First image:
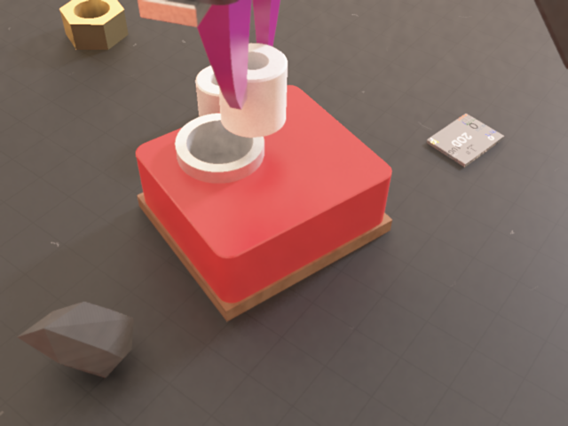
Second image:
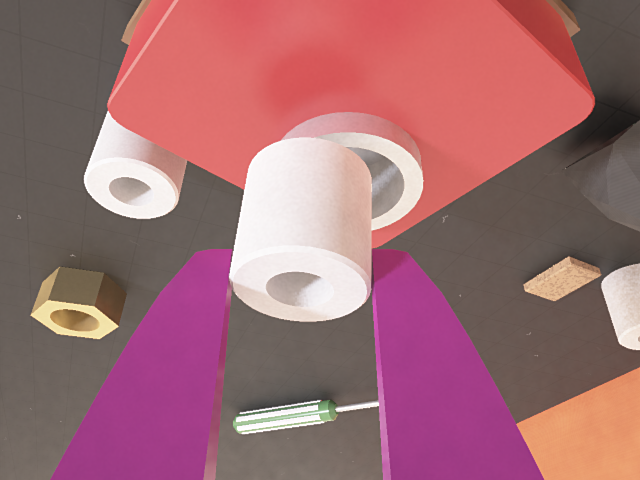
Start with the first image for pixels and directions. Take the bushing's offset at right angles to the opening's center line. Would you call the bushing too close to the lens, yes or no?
No
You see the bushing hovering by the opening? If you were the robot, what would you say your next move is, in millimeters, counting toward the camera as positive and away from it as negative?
+4 mm
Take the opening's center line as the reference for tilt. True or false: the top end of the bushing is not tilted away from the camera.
False
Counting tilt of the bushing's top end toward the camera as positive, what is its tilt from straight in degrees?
-2°
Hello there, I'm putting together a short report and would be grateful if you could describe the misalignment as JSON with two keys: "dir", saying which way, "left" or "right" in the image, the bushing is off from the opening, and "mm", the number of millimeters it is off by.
{"dir": "right", "mm": 14}
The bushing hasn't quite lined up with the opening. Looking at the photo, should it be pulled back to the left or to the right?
It should be pulled back to the left.
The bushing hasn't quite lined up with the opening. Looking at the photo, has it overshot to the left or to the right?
It has overshot to the right.
